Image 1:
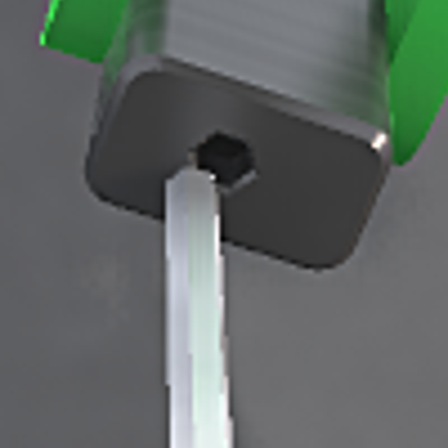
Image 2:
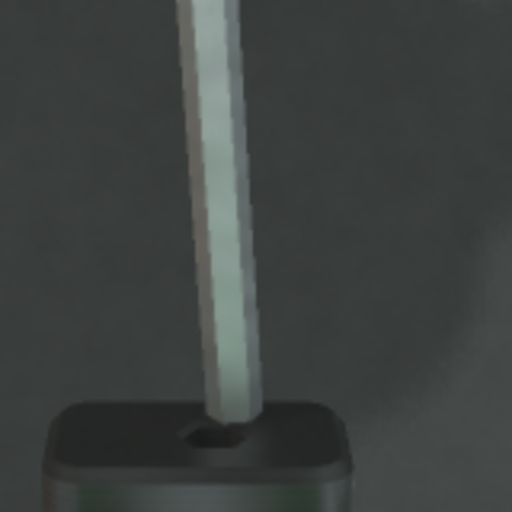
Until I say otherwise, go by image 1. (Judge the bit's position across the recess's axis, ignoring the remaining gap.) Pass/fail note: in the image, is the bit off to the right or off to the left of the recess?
Off to the left
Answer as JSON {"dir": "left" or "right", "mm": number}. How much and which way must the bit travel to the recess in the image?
{"dir": "right", "mm": 2.0}
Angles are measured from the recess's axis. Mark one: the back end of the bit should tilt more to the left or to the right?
left
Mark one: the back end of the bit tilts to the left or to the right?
right
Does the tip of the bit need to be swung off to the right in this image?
Yes.
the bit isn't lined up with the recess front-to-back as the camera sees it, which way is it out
back, away from the camera
